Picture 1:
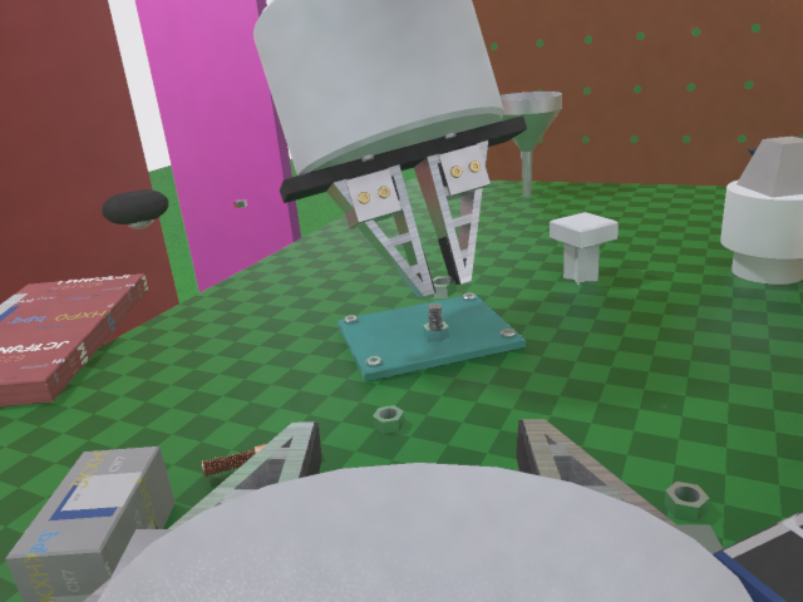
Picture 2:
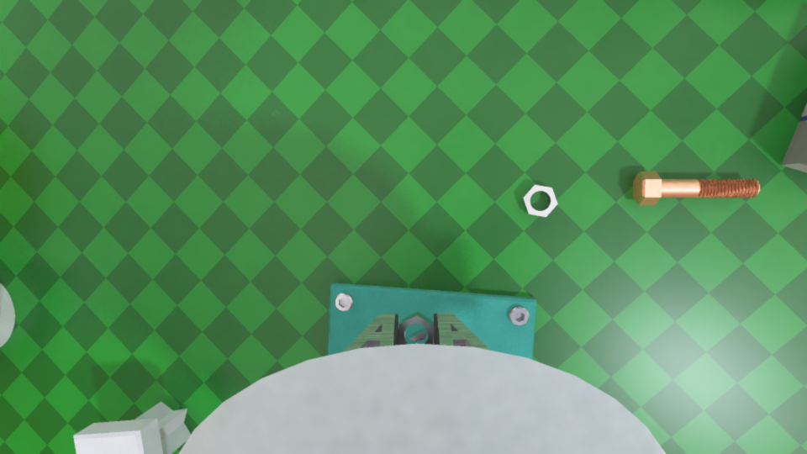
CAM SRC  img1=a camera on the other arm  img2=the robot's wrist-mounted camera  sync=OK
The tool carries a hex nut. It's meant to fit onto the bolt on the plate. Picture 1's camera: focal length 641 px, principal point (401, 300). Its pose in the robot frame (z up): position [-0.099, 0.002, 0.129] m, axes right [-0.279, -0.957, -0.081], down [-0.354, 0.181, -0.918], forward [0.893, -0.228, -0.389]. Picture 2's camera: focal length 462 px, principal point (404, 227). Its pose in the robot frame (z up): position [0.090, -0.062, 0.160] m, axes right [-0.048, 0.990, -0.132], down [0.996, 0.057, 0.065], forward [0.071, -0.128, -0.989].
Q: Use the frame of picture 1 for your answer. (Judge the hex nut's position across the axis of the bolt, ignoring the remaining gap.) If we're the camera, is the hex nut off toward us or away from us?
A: toward us
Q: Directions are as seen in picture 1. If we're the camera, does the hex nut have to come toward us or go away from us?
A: away from us
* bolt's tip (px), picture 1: (434, 306)
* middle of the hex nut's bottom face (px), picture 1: (443, 292)
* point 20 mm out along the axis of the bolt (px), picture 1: (431, 262)
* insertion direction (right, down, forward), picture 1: [0.08, 0.92, 0.39]
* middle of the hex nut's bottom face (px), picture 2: (416, 330)
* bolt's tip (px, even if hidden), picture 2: (419, 358)
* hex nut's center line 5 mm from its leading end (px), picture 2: (416, 335)
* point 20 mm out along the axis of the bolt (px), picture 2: (411, 384)
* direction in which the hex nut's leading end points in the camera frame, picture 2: [0.06, -0.04, 1.00]
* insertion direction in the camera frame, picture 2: [0.13, -0.06, 0.99]
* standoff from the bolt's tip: 10.6 mm
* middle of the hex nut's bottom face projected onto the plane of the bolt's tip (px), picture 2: (420, 320)
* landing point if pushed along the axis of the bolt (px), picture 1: (444, 316)
